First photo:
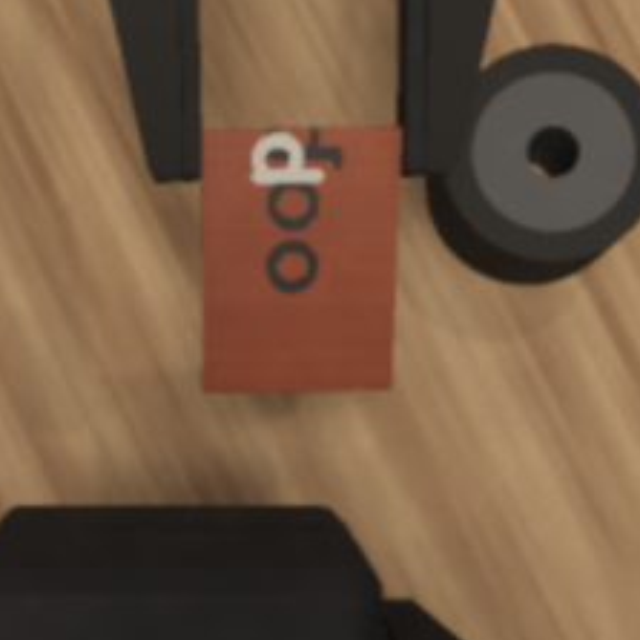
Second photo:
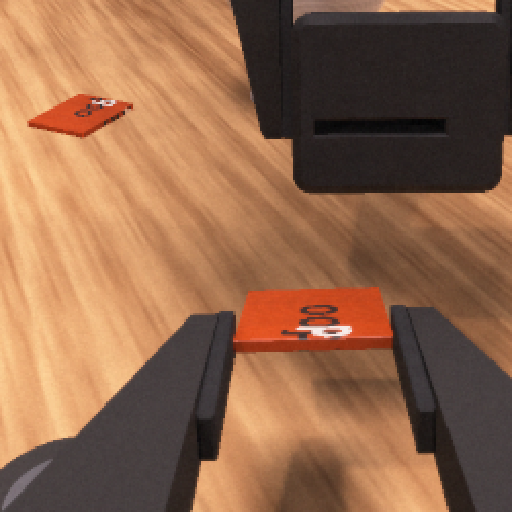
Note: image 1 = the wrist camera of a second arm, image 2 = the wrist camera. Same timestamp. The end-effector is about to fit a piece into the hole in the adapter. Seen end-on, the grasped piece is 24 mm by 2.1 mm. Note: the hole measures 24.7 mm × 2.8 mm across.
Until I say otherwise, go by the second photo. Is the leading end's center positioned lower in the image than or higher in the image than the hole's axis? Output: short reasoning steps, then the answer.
Leading end at (313, 294), hole at (380, 127)
Gap along the axis ≈ 11.2 mm
Pushed straight in, it lands at (314, 276)
Its miss has a component of 149.3 px down in the image
Scale that way ≈ 5.07 px/mm
Offset = 149.3 / 5.07 = 29.4 mm
Final answer: Lower

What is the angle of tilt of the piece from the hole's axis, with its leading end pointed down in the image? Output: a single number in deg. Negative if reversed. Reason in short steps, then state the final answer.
Leading end at (313, 294)
30 mm back along its center line: (313, 340)
If it were straight, that would be at (310, 356)
The difference has a component of 14.9 px up in the image
At about 6.14 px/mm, that's 14.9 / 6.14 = 2.4 mm
Its tail end leans asin(2.4 / 30) = 5° that way, so its leading end points down in the image
Final answer: +5

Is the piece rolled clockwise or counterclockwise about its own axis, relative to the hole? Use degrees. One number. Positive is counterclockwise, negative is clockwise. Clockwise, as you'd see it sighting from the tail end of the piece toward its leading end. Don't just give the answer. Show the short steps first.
Across its leading end, its midline runs from (248, 296) to (378, 292)
Matched to the hole, that would run from (248, 294) to (378, 293)
So it's rolled about 1° counterclockwise
Final answer: +1

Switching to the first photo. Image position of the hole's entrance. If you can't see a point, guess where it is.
(201, 525)

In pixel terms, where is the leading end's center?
(296, 390)

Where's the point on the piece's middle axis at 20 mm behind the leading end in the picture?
(299, 230)

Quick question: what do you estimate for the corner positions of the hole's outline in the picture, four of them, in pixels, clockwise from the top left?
(86, 522), (316, 523), (318, 528), (85, 528)

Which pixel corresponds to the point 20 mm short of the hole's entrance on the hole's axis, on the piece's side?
(202, 337)

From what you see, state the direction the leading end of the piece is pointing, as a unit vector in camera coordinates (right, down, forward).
[0.01, 0.96, 0.29]

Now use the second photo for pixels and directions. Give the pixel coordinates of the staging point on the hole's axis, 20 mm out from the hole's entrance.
(387, 143)

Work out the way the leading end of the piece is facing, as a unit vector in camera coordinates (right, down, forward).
[0.02, -0.18, 0.98]

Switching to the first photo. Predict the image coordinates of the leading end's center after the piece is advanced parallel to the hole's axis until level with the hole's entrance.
(294, 477)
